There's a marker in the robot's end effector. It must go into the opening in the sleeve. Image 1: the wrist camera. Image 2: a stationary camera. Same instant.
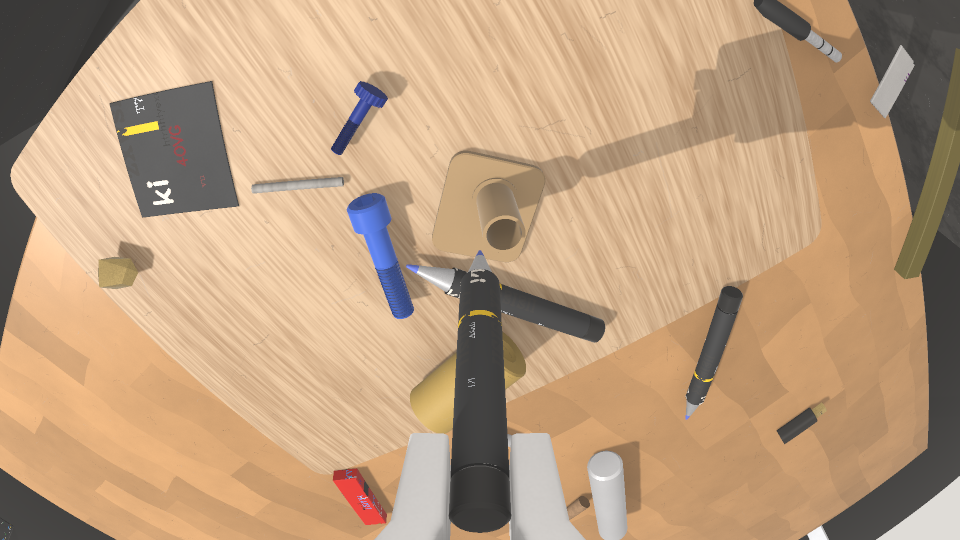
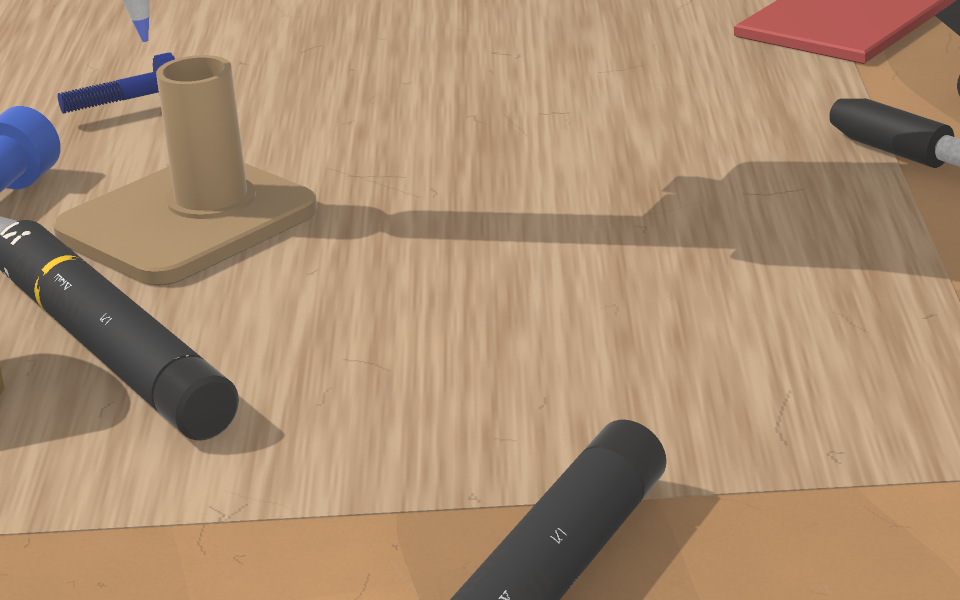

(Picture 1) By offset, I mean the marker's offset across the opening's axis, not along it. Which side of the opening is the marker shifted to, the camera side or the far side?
The far side, 1.4 mm.
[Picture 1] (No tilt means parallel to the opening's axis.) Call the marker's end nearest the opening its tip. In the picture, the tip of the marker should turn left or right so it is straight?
left
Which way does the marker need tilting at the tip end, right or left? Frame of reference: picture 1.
Left
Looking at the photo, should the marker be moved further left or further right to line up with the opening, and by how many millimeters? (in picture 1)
Further right, 11.1 mm
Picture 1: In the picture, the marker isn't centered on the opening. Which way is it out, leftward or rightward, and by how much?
Leftward, 11.1 mm
